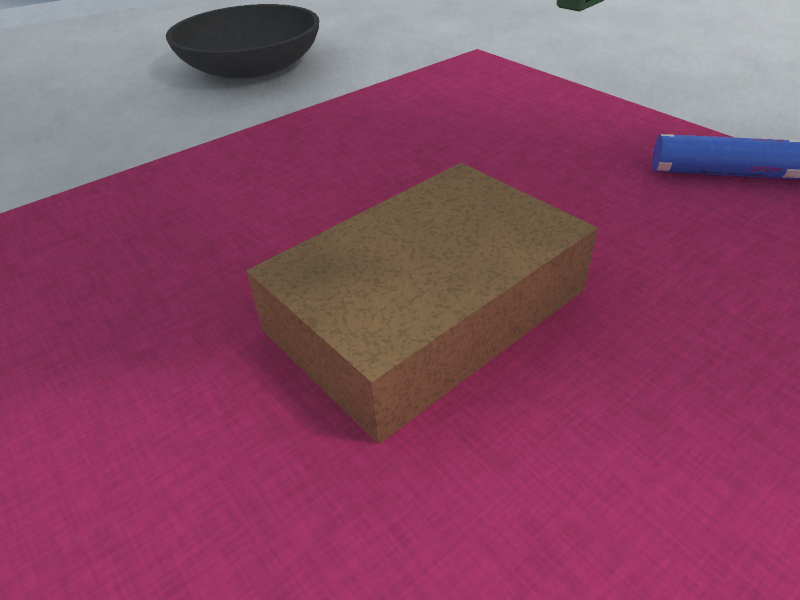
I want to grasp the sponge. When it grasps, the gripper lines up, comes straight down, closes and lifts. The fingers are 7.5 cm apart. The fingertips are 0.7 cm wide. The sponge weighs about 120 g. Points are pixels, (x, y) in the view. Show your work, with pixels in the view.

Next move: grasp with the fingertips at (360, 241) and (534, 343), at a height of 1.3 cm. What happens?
Way in: clear.
The fingers overlap it by 1.3 cm from their tips.
Width at the pads: 6.0 cm
Once gripped, the pads press on it head-on.
Weight: about 120 g
Center of mass: (426, 280), 0.1 cm horizontally from the middle of where it's gripped
The pads can hold that.
Answer: It's held firmly, and lifts cleanly.
